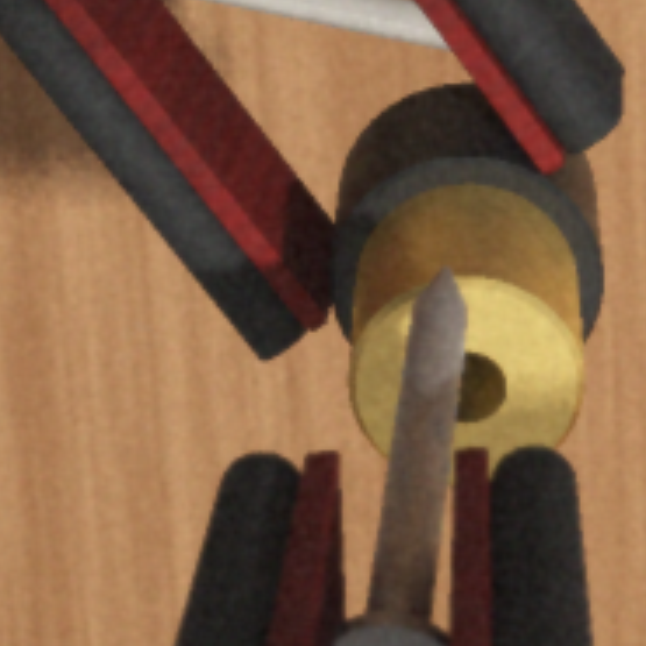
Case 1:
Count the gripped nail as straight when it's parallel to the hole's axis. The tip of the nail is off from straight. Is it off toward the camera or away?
toward
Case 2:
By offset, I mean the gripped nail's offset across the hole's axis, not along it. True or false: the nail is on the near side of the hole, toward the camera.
True
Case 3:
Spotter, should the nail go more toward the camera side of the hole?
No
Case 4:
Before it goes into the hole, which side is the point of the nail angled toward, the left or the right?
It's angled toward the right.
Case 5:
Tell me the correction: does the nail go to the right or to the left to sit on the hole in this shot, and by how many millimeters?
To the right, 1.1 millimeters
